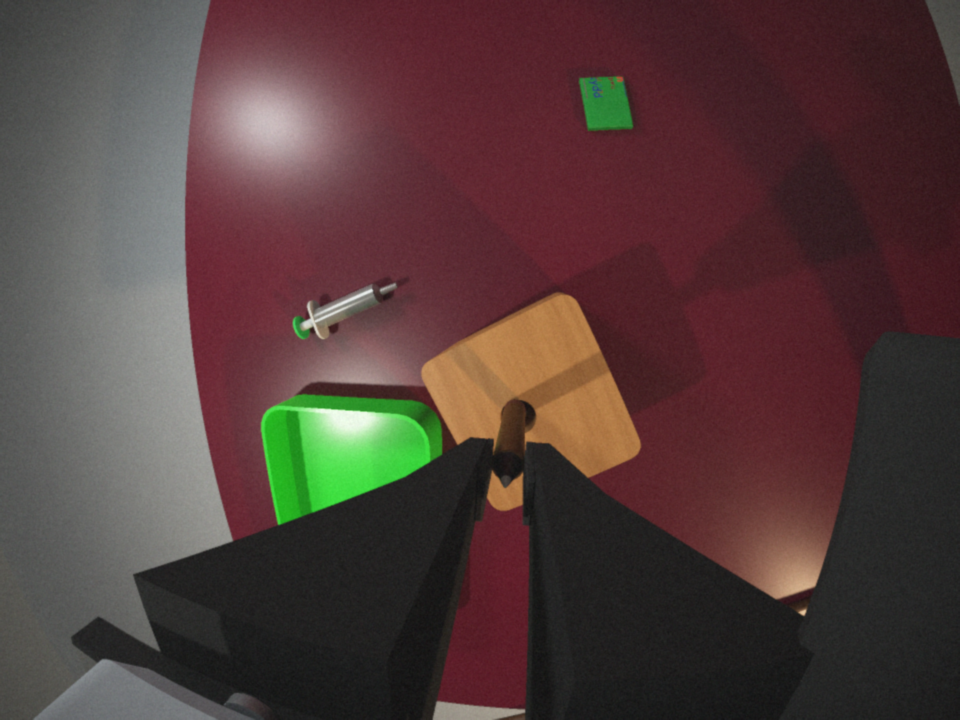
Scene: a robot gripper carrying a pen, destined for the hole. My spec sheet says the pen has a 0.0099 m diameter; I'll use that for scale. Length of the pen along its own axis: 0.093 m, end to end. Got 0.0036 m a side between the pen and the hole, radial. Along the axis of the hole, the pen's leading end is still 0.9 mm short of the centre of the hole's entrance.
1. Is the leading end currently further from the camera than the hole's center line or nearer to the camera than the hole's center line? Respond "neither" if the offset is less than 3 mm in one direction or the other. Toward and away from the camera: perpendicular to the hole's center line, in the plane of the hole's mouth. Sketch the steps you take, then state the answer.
Leading end at [514, 409], hole at [518, 417]
Gap along the axis ≈ 0.9 mm
Pushed straight in, it lands at [514, 408]
Its miss has a component of 7.6 px nearer to the camera
Scale that way ≈ 2.03 px/mm
Offset = 7.6 / 2.03 = 3.7 mm
Answer: Nearer
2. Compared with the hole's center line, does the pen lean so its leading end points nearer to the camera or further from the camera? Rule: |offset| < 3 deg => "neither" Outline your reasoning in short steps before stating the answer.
If it were straight, the pen would be seen about 17° from end-on
It's seen about 13° from end-on
Its rear end leans 17 - 13 = 4° nearer to the camera, so its leading end points further from the camera
Answer: Further
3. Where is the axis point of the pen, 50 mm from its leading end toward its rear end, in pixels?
[511, 439]
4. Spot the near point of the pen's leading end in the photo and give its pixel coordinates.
[516, 401]
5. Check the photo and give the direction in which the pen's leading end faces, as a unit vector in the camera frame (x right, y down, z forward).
[0.11, -0.14, 0.98]
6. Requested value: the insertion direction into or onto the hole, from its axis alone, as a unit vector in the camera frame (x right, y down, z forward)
[0.15, -0.21, 0.97]
